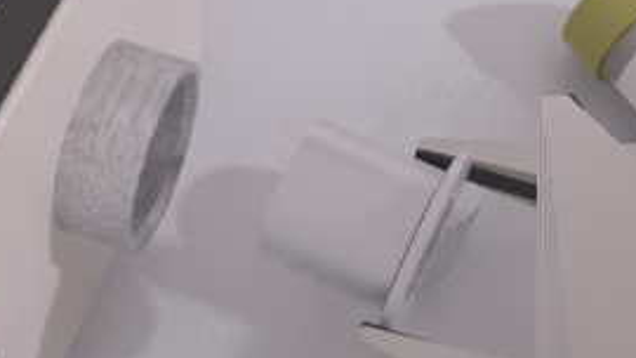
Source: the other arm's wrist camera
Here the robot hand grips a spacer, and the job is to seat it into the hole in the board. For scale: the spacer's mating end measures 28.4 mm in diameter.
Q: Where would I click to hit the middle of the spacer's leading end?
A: [292, 187]

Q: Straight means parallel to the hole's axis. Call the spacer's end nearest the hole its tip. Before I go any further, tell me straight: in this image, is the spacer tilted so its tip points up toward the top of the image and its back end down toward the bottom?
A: Yes

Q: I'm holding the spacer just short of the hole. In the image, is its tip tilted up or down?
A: Up

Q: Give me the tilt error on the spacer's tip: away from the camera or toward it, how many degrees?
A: Away from the camera, 5°

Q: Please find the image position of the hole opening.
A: [165, 158]

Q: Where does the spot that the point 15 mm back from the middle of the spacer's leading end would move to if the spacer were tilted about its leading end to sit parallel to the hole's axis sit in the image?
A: [370, 211]

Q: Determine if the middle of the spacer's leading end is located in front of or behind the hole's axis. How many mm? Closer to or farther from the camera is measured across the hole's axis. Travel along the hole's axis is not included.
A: Unclear from this view: probably between 4.0 mm in front and 6.0 mm behind. A closer look or another angle would help.

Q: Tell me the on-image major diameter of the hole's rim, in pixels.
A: 163

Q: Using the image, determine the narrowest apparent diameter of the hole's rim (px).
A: 32

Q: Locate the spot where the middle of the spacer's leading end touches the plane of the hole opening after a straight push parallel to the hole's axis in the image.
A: [170, 149]

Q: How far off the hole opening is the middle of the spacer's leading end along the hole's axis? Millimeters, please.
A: 24.4 mm

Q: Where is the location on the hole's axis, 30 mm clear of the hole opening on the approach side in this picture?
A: [318, 206]

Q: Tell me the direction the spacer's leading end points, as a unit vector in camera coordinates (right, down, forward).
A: [-0.88, -0.37, 0.30]

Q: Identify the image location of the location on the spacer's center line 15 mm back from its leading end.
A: [365, 221]
